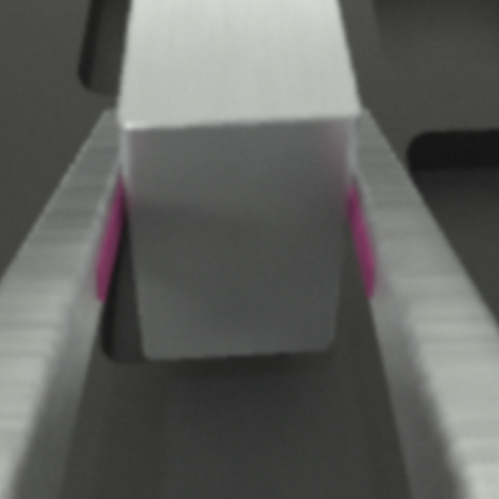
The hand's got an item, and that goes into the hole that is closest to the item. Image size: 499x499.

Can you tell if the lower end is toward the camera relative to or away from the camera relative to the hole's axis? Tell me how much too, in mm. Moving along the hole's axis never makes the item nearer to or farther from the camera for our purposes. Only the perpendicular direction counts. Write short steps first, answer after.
Lower end at [236, 263], hole at [204, 255]
Gap along the axis ≈ 13.2 mm
Pushed straight in, it lands at [237, 299]
Its miss has a component of 47.5 px toward the camera
Scale that way ≈ 5.5 px/mm
Offset = 47.5 / 5.5 = 8.6 mm
=> 8.6 mm toward
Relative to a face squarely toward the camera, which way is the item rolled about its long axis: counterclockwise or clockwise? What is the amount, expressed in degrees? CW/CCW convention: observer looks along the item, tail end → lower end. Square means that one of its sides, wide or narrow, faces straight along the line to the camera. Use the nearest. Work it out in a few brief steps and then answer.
Across its lower end, its midline runs from [149, 268] to [322, 259]
Square to the camera, that would run from [149, 265] to [322, 262]
So it's rolled about 2° counterclockwise
=> 2 degrees counterclockwise
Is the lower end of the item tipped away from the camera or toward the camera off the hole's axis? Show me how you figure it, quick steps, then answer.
Lower end at [236, 263]
50 mm back along its center line: [236, 52]
If it were straight, that would be at [232, 77]
The difference has a component of 26.2 px away from the camera
At about 5.91 px/mm, that's 26.2 / 5.91 = 4.4 mm
Its tail end leans asin(4.4 / 50) = 5° that way, so its lower end points toward the camera
=> toward
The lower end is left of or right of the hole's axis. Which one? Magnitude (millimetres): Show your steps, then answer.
Lower end at [236, 263], hole at [204, 255]
Gap along the axis ≈ 13.2 mm
Pushed straight in, it lands at [237, 299]
Its miss has a component of 30.8 px right
Scale that way ≈ 5.39 px/mm
Offset = 30.8 / 5.39 = 5.7 mm
=> 5.7 mm right
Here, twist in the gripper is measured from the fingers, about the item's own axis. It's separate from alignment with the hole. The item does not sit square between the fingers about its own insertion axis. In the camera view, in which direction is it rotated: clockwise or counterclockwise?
Counterclockwise
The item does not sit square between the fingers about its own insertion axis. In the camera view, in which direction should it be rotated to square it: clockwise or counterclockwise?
Clockwise
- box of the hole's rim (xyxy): [95, 165, 307, 365]
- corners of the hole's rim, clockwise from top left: [118, 171], [291, 165], [307, 356], [95, 365]
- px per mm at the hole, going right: 5.3
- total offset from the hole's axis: 10.4 mm
